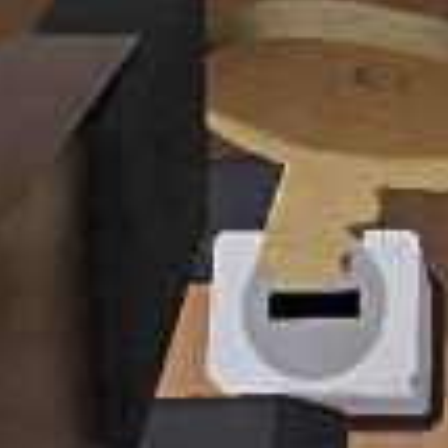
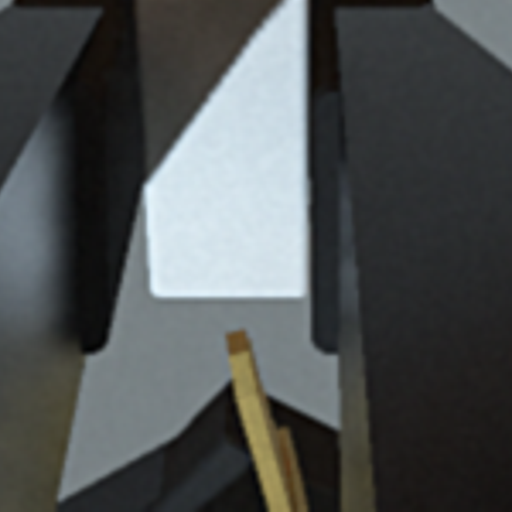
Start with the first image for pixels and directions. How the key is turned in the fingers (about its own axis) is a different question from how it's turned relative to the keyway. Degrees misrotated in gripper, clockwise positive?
+9°
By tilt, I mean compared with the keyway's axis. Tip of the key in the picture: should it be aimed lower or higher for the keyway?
higher
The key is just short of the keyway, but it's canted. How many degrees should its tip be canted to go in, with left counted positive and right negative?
-12°
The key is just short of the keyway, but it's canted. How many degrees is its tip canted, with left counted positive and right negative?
+12°
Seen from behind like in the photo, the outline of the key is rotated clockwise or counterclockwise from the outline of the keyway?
clockwise
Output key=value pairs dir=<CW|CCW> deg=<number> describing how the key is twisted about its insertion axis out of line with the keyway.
dir=CW deg=9
